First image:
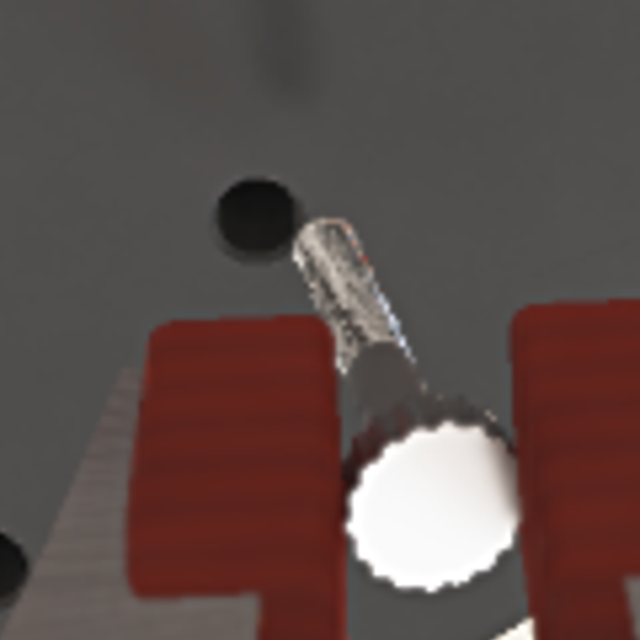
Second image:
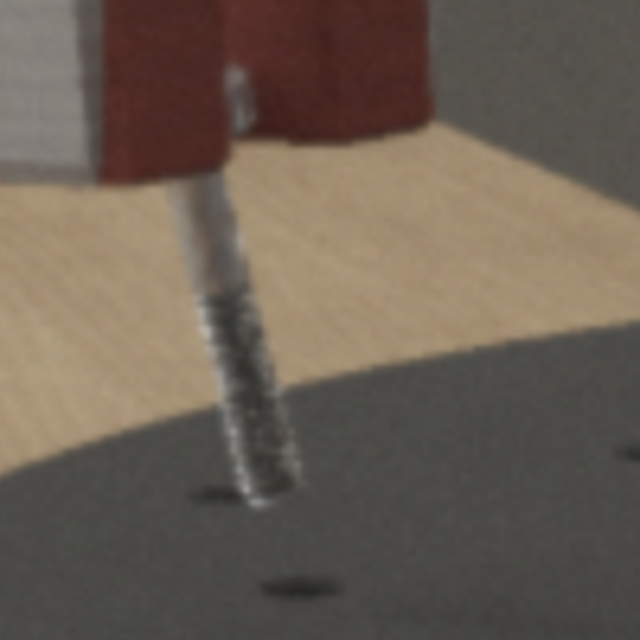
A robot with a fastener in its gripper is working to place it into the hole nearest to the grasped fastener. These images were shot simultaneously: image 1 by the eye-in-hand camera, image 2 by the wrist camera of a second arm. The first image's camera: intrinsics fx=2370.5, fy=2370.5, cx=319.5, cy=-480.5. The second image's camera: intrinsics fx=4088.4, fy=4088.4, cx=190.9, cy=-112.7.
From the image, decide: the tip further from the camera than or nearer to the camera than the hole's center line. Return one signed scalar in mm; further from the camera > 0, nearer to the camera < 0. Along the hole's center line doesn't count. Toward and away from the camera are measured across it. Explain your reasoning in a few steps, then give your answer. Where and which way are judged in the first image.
The first image: tip at [324, 244], hole at [256, 219]
The second image: tip at [275, 493], hole at [309, 586]
Let g be the gap along the axis, d the offset away from the first image's camera, and s the offset to the right in the first image
s ≈ 3.3 mm
In the first image it looks 0.9 mm out along the axis: 0.47 g + 0.88 d - 0.03 s = 0.9
In the second image it looks 4.4 mm out along the axis: 0.98 g + 0.16 d - 0.15 s = 4.4
Solving: g = 5.3 mm, d = -1.7 mm
Answer: -1.7
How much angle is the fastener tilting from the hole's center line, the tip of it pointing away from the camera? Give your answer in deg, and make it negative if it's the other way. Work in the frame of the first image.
-1
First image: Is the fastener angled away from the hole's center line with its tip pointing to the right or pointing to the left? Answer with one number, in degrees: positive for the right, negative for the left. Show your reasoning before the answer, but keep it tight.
Tip at [324, 244]
20 mm back along its center line: [438, 505]
If it were straight, that would be at [324, 500]
The difference has a component of 114.9 px to the right
At about 25.74 px/mm, that's 114.9 / 25.74 = 4.5 mm
Its tail end leans asin(4.5 / 20) = 13° that way, so its tip points to the left
Answer: -13
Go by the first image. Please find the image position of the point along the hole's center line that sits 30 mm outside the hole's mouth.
[232, 615]
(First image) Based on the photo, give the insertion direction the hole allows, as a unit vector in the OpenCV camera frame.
[0.00, -0.20, 0.98]
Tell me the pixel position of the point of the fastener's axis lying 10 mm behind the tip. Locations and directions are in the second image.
[224, 295]
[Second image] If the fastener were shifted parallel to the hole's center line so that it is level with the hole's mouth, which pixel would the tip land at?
[283, 604]
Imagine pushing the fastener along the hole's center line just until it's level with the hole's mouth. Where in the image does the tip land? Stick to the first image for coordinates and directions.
[324, 190]
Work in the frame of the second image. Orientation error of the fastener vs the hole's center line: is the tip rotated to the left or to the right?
Right
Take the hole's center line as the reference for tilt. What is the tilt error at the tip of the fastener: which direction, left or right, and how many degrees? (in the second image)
Right, 10°
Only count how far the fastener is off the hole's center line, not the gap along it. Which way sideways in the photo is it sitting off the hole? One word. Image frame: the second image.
left
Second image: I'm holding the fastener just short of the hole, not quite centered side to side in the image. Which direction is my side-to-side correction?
Rightward.
